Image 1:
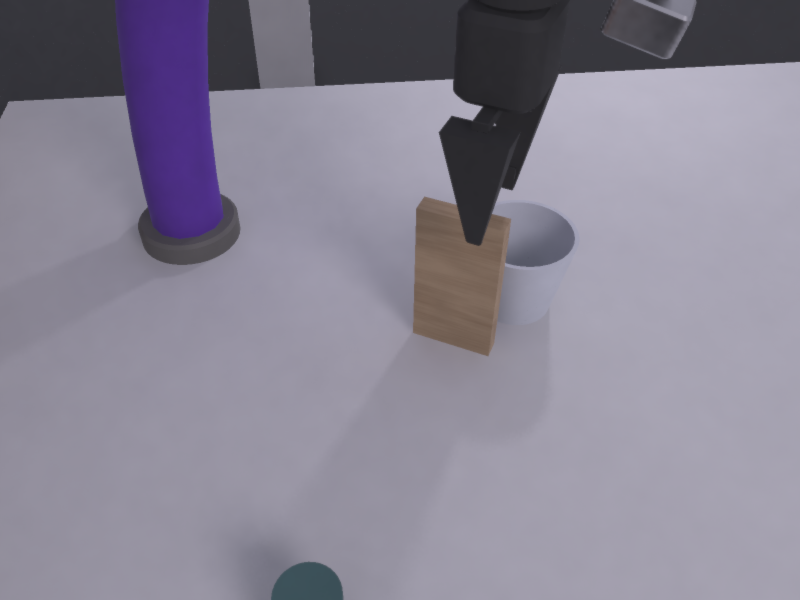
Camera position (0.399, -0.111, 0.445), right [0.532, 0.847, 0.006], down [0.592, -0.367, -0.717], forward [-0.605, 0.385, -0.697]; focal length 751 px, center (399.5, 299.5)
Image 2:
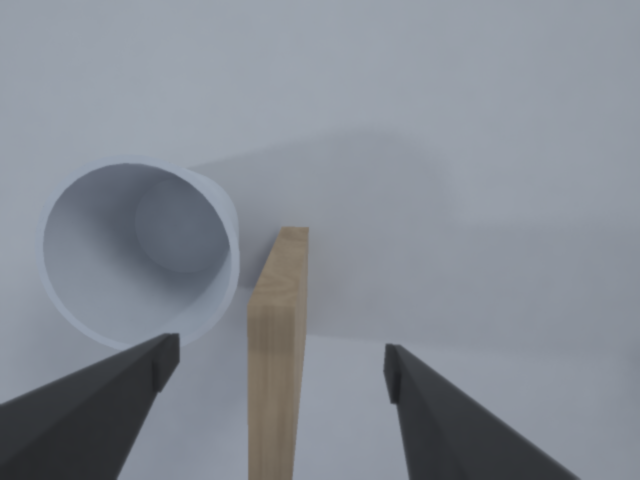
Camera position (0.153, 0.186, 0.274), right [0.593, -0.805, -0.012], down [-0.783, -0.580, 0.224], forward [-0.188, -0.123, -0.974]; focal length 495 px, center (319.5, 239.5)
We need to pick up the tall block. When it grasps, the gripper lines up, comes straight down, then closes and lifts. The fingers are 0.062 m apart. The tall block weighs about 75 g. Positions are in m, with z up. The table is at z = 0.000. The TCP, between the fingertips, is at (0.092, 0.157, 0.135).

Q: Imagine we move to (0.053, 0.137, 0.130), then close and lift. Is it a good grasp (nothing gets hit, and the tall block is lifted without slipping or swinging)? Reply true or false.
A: false

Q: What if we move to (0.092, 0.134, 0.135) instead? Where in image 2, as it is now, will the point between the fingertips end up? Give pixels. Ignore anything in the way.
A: (341, 392)

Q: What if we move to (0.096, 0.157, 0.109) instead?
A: (295, 310)

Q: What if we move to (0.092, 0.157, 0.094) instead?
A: (291, 304)

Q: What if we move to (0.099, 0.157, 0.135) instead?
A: (295, 335)

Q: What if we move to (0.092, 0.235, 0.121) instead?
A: (81, 193)

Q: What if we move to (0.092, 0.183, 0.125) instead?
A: (216, 291)

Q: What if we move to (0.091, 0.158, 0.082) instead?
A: (288, 293)
